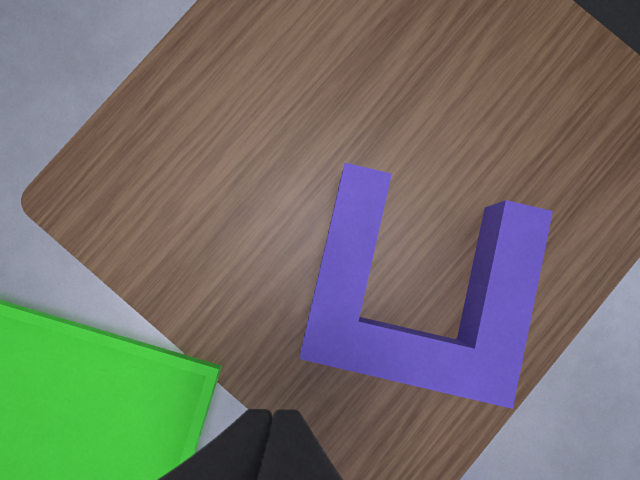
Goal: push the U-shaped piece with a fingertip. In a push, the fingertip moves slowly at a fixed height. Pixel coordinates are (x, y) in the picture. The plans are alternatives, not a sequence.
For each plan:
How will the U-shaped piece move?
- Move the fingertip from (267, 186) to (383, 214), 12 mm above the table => It slides, and turns clockwise by about 20° (seen from above).
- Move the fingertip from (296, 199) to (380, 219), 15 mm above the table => It slides, and turns clockwise by about 15° (seen from above).
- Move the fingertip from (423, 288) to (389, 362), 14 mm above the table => It slides along with almost no turn.
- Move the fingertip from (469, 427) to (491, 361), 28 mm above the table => It slides, and turns counterclockwise by about 15° (seen from above).
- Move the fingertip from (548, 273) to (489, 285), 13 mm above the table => It slides along with almost no turn.
